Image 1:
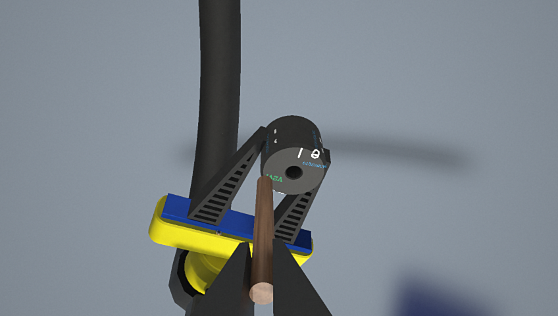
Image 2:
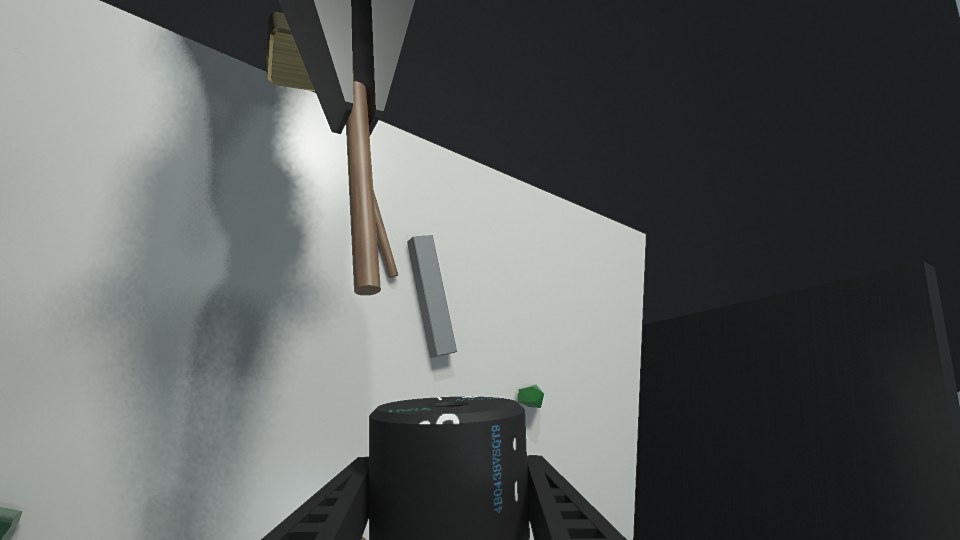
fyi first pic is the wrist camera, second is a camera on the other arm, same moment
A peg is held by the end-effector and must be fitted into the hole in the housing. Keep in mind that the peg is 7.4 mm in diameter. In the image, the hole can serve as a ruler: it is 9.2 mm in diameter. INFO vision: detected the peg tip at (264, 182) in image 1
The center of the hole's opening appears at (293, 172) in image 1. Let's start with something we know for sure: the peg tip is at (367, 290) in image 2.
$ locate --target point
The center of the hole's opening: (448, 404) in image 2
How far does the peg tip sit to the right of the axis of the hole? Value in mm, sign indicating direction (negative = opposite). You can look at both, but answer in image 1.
-15.2

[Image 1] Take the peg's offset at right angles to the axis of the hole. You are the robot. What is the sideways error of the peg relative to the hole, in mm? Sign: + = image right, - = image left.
-15.2 mm

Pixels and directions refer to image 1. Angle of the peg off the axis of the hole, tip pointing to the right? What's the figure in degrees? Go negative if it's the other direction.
-1

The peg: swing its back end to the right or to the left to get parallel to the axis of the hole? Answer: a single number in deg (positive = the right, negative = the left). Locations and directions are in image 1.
-1

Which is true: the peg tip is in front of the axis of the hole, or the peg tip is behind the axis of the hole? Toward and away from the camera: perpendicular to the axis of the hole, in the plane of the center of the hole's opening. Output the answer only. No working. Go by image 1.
In front

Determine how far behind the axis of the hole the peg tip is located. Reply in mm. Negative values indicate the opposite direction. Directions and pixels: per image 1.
-20.0

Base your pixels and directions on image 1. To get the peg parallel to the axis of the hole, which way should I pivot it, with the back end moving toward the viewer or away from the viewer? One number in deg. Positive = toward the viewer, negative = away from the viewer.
-18

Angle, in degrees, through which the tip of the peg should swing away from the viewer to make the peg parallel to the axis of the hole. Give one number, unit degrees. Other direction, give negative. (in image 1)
-18

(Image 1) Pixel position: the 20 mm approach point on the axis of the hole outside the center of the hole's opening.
(295, 196)

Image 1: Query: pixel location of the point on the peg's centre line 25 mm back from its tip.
(264, 207)

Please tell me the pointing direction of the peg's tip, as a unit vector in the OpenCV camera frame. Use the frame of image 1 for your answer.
[-0.04, -0.33, 0.94]

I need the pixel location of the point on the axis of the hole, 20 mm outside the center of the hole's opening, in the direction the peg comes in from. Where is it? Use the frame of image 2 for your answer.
(446, 324)

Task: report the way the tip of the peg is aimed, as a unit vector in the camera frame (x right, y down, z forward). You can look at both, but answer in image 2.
[0.15, 0.90, -0.41]

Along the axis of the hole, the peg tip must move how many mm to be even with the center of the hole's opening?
30.4 mm

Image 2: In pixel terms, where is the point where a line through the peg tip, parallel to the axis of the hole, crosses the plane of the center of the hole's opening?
(367, 401)

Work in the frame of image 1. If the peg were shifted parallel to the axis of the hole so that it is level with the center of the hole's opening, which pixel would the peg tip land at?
(265, 145)
